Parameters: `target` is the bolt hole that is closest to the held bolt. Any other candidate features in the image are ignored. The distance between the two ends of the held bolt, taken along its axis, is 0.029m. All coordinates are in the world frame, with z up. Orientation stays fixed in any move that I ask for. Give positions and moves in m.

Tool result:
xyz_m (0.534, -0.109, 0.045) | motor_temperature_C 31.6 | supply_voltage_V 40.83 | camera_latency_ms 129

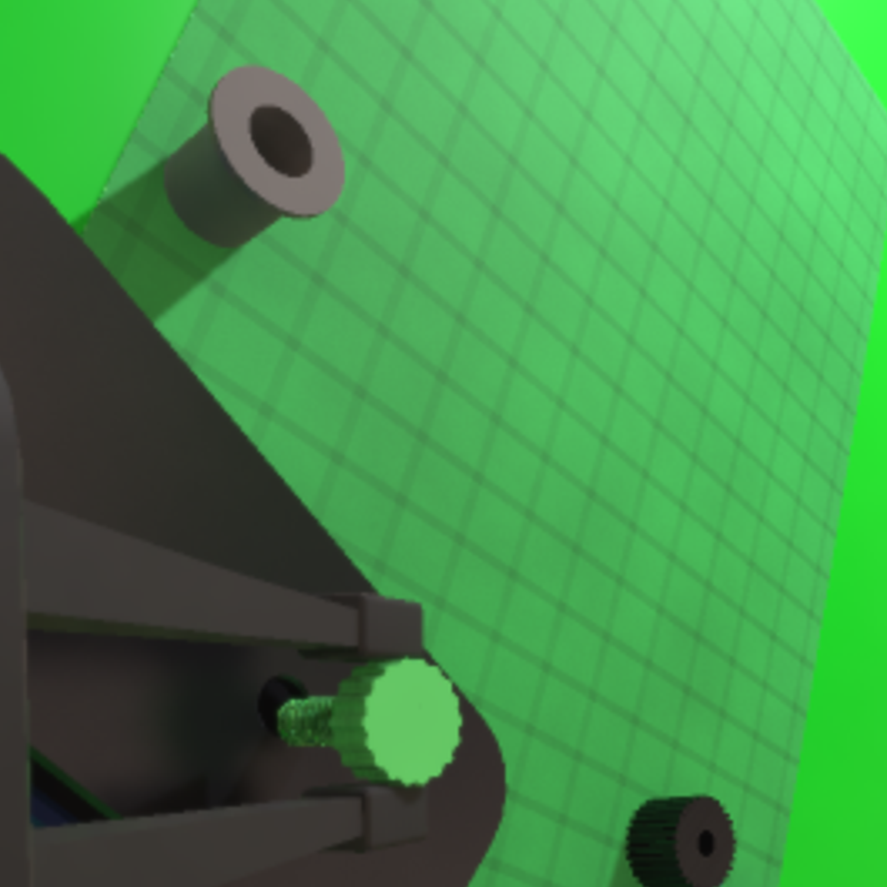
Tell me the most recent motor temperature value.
31.6 C

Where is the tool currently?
(0.534, -0.109, 0.045)
